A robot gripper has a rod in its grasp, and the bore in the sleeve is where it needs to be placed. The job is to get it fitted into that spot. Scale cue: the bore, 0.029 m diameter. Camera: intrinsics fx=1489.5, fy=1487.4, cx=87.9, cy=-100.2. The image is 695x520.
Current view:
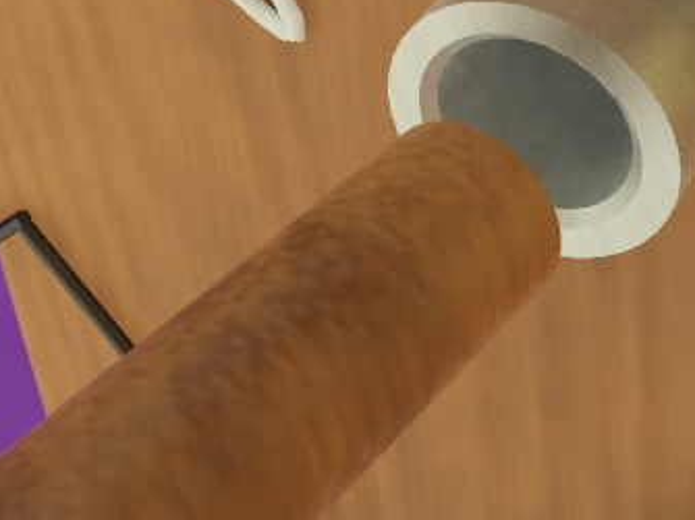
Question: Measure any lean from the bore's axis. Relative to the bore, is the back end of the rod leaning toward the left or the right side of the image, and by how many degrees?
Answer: Toward the left side, 7.8 degrees
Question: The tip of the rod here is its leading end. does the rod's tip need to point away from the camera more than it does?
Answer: no
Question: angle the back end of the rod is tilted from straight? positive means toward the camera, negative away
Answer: +3.5°
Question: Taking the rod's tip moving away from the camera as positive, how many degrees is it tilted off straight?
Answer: 3.5°
